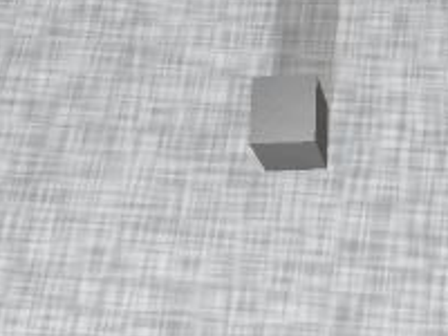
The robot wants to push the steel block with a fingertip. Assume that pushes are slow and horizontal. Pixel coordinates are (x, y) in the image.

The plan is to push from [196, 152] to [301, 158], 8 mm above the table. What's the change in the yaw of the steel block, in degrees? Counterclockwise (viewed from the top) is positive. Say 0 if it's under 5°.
34
